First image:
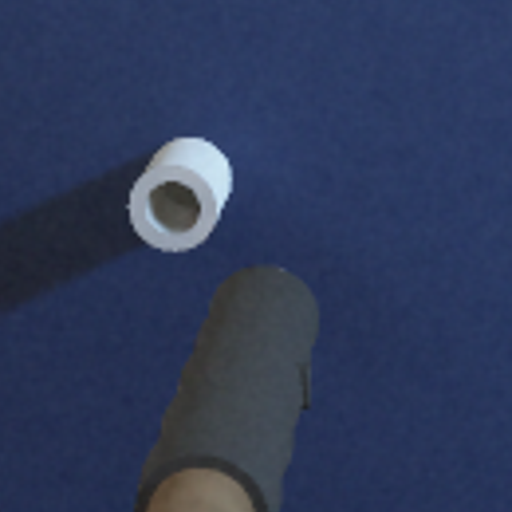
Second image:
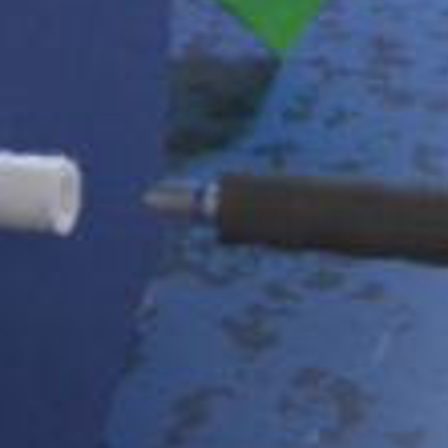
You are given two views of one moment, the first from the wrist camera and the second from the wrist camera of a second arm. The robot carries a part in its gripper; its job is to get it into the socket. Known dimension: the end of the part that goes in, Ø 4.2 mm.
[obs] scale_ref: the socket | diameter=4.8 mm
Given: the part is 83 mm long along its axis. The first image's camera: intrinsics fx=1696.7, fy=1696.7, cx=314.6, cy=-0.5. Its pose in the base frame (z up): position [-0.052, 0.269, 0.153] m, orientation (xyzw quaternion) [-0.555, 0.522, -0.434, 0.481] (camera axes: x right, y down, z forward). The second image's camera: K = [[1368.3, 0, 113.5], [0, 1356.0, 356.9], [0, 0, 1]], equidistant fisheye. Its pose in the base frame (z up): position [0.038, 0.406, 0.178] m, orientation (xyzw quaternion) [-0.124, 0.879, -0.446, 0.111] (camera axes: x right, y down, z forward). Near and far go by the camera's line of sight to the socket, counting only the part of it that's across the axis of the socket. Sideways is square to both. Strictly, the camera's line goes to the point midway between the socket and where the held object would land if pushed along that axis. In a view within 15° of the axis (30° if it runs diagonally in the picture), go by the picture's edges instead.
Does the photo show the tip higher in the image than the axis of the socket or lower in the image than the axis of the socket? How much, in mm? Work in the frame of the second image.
higher, 0.6 mm
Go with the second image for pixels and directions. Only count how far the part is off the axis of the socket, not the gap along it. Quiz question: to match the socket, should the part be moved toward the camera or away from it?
Toward it
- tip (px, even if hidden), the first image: (275, 282)
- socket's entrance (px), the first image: (172, 208)
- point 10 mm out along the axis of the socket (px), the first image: (152, 243)
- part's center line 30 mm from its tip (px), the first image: (228, 433)
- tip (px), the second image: (148, 197)
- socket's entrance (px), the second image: (66, 196)
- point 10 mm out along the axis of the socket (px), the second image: (160, 204)
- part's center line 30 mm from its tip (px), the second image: (425, 224)
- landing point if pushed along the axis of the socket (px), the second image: (100, 193)
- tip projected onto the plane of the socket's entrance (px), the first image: (281, 261)
